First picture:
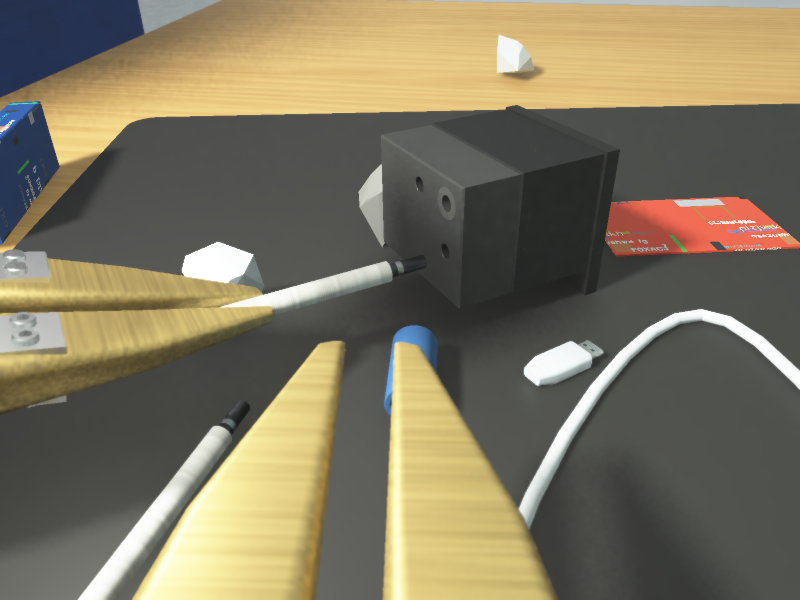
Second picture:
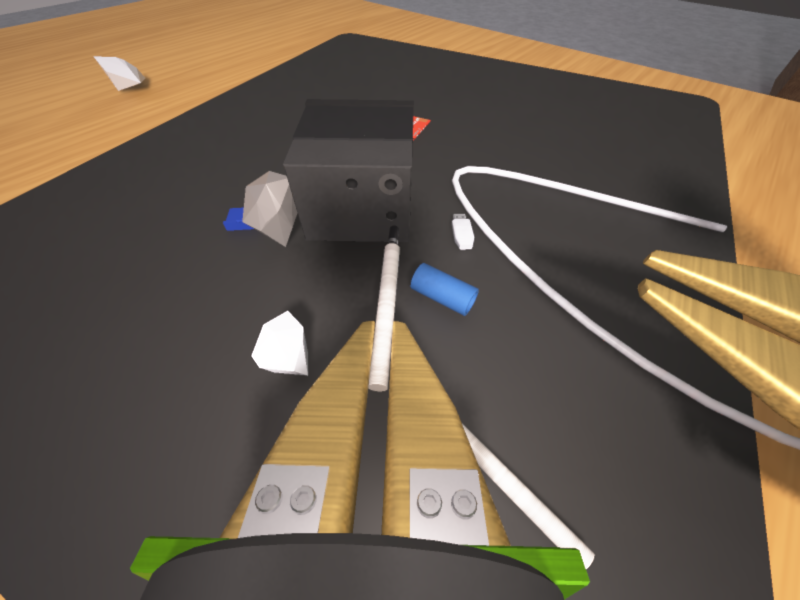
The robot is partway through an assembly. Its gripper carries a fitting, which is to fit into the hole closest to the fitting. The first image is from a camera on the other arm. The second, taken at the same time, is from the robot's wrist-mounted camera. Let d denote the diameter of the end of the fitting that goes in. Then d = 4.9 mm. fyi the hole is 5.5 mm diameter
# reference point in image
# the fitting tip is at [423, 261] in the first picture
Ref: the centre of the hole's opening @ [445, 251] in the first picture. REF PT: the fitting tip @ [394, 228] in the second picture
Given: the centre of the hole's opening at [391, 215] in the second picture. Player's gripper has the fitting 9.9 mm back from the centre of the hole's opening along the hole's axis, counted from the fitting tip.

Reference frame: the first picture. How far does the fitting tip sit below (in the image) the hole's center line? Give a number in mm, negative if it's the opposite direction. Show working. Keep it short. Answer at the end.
Tip at [423, 261], hole at [445, 251]
Gap along the axis ≈ 9.9 mm
Pushed straight in, it lands at [448, 254]
Its miss has a component of 3.4 px toward the bottom of the picture
Scale that way ≈ 2.83 px/mm
Offset = 3.4 / 2.83 = 1.2 mm
Answer: +1.2
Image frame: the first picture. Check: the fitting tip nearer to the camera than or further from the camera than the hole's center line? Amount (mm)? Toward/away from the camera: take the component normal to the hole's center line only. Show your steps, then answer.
The first picture: tip at [423, 261], hole at [445, 251]
The second picture: tip at [394, 228], hole at [391, 215]
Let g be the gap along the axis, d the offset away from the first picture's camera, and s the offset downward in the first picture
s ≈ 1.2 mm
In the first picture it looks 8.0 mm out along the axis: 0.88 g + 0.47 d = 8.0
In the second picture it looks 1.9 mm across the axis (right is positive): -0.8 d + 0.6 s = 1.9
Solving: g = 9.9 mm, d = -1.5 mm
Answer: 1.5 mm nearer
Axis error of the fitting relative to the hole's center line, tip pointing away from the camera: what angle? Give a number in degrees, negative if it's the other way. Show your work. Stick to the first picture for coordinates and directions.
If it were straight, the fitting would be seen about 64° from end-on
It's seen about 67° from end-on
Its rear end leans 67 - 64 = 3° further from the camera, so its tip points nearer to the camera
Answer: -3
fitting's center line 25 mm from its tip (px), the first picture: [357, 280]
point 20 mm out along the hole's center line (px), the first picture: [395, 265]
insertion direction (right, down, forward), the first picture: [0.88, -0.27, 0.40]
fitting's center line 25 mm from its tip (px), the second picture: [390, 266]
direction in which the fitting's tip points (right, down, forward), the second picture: [0.06, -0.81, 0.58]
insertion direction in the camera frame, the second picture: [0.02, -0.80, 0.60]
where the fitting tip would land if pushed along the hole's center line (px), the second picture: [394, 216]
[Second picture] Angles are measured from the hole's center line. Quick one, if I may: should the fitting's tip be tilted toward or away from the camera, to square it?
Away
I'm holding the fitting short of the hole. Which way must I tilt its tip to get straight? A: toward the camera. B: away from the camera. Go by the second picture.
B
